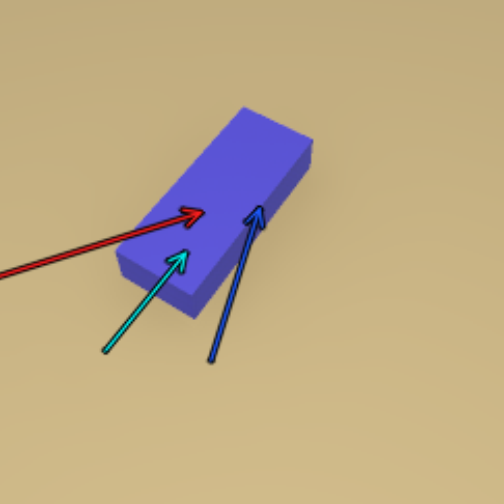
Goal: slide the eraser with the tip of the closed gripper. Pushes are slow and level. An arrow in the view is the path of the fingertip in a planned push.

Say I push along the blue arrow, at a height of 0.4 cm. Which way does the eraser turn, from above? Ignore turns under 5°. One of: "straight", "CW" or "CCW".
straight
